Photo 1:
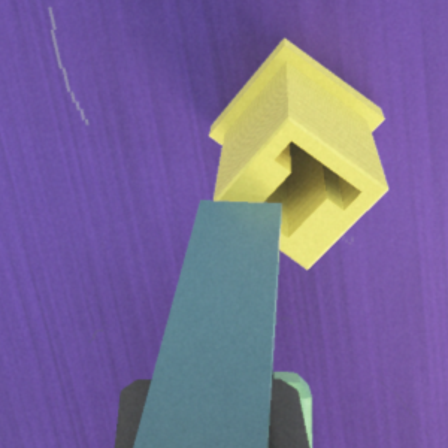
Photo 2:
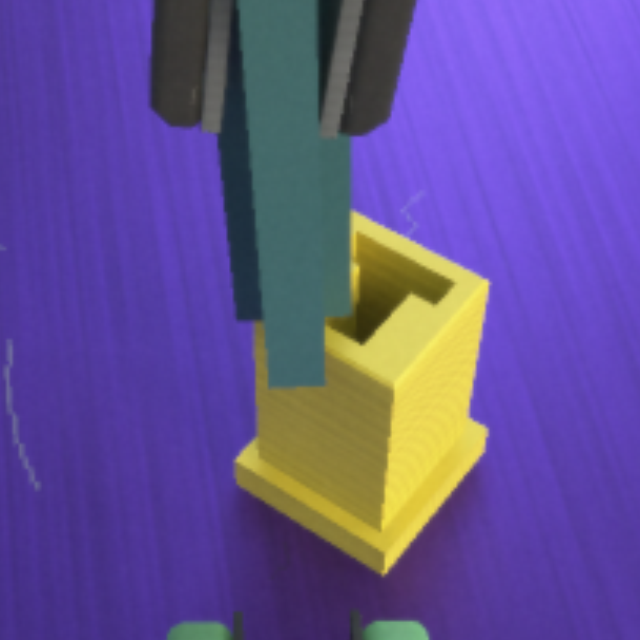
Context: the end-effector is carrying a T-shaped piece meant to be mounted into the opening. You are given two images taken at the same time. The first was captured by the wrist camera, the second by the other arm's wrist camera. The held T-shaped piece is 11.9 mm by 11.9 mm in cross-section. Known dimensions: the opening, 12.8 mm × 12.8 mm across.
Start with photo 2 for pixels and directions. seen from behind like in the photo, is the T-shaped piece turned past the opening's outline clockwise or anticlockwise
anticlockwise
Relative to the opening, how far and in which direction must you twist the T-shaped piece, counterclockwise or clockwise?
Twist it 39° clockwise.
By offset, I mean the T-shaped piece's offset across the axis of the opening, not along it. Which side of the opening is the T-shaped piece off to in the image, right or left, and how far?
Left, 8 mm
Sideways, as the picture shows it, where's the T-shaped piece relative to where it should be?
Too far left
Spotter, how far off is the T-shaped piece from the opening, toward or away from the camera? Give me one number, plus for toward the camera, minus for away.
+7 mm
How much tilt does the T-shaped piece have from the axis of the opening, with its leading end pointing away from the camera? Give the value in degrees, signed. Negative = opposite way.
1
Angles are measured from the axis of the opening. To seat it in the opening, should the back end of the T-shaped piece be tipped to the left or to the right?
right
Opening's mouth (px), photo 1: (298, 196)
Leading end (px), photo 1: (241, 236)
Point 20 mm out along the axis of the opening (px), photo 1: (302, 271)
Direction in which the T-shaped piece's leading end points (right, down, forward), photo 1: [0.24, -0.35, 0.90]
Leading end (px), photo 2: (294, 340)
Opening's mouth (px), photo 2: (371, 293)
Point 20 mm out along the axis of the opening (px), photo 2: (381, 150)
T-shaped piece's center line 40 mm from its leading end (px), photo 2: (278, 20)
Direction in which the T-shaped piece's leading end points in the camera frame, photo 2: [0.07, 0.56, 0.83]
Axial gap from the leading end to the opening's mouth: 1 mm
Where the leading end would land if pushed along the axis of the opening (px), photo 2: (294, 344)
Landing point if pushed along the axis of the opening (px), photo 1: (241, 234)
